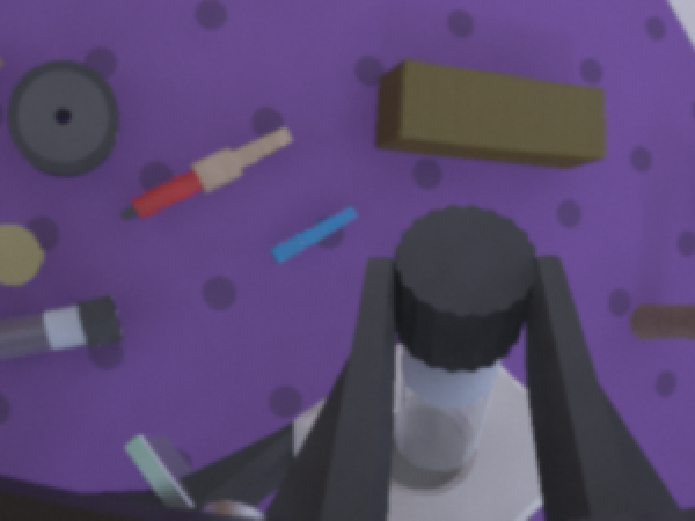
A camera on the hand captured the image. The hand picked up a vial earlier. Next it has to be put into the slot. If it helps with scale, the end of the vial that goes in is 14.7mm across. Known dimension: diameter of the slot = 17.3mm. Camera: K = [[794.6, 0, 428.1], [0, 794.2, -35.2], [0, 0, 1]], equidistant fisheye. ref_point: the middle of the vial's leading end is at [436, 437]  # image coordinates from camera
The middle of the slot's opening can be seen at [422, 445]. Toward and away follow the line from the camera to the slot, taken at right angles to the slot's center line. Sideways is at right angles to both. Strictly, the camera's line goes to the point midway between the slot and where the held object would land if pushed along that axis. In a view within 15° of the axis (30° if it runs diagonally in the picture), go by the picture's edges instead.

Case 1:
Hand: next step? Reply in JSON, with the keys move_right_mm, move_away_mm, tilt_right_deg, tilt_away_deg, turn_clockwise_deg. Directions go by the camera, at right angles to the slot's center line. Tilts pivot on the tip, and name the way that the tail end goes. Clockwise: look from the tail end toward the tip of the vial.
{"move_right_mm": -1.6, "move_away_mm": -0.9, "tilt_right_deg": 8, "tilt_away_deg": -6, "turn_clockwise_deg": 0}
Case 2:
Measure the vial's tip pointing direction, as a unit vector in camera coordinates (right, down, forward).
[-0.06, 0.86, 0.51]
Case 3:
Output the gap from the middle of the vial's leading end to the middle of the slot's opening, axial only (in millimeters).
5.1 mm
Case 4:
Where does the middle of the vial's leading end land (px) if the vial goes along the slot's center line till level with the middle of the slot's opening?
[432, 444]
